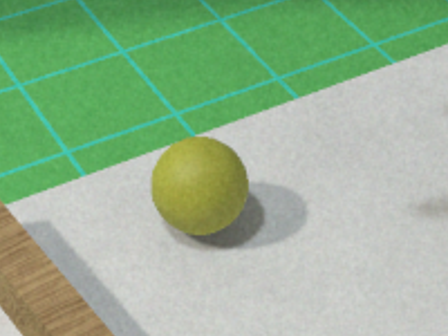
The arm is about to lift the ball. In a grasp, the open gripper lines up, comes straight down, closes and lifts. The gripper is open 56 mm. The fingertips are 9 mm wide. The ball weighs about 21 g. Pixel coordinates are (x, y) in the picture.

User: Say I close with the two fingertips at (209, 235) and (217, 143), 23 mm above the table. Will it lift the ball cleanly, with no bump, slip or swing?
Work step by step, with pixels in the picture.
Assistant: Way in: clear.
The fingers overlap it by 18 mm from their tips.
Width at the pads: 38 mm
Once gripped, the pads press on it about 15° from head-on.
Weight: about 21 g
Center of mass: (199, 185), 6 mm horizontally from the middle of where it's gripped
The pads can hold that.
Answer: Yes.
